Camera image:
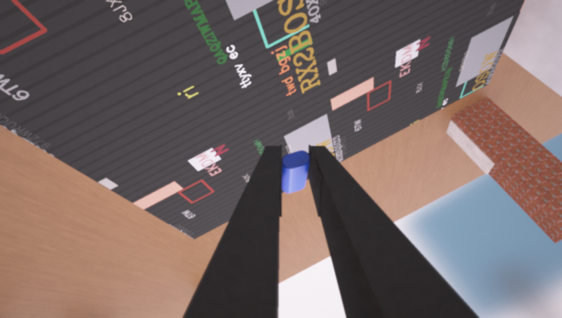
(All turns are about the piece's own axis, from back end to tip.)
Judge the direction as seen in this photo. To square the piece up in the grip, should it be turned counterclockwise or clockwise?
Clockwise
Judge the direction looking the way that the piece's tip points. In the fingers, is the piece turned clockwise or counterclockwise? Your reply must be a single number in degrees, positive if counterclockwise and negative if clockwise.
+18
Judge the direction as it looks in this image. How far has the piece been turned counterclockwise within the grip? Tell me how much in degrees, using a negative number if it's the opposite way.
+18
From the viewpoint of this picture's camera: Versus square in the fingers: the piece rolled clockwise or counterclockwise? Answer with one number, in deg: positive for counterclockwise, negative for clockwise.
+18
